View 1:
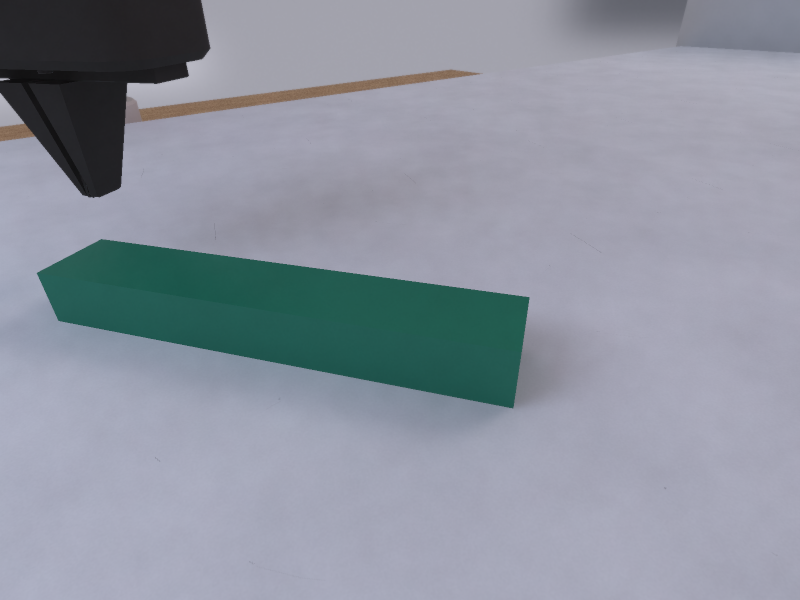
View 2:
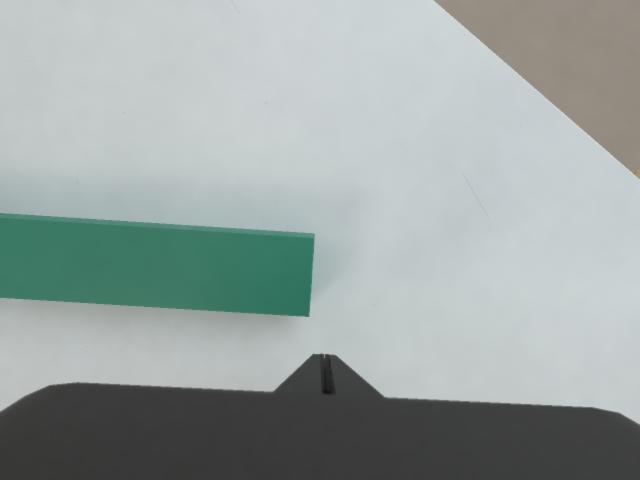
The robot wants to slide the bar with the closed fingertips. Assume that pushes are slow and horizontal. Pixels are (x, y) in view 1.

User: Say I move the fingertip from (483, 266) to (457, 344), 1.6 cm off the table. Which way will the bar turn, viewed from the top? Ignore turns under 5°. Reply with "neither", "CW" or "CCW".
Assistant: CW
